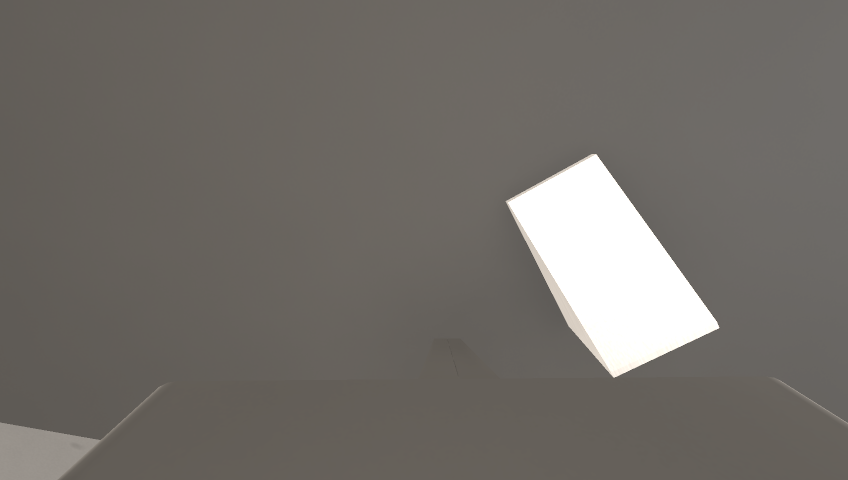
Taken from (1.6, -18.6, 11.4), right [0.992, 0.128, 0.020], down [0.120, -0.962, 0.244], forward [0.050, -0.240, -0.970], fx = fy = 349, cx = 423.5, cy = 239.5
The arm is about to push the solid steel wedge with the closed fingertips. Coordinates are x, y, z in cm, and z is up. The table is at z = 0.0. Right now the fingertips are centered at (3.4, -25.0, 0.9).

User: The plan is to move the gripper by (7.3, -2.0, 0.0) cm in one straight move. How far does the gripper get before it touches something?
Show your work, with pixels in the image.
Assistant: Path of the gripper's tip: (446, 352) to (636, 422)
Height above the table: 0.9 cm to 0.9 cm
Nothing is in the way.
Answer: All the way

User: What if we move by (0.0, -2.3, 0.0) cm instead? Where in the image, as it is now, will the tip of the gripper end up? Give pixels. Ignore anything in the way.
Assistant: (437, 410)

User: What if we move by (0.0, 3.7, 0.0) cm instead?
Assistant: (463, 246)

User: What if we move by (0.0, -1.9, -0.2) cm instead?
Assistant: (438, 398)
